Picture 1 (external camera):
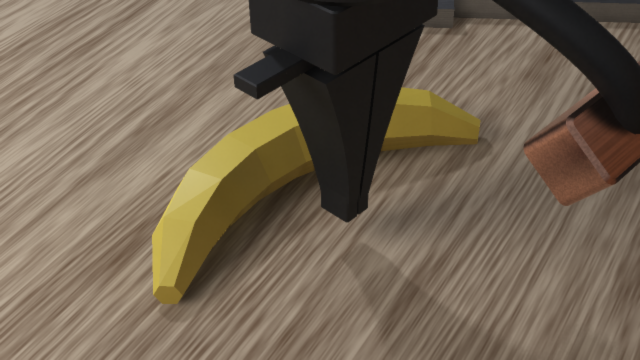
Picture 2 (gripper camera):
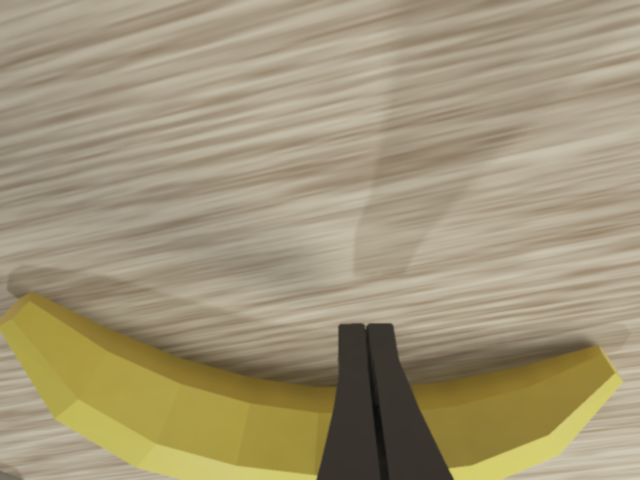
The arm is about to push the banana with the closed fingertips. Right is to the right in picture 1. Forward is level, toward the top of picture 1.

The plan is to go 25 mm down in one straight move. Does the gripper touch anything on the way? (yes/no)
yes
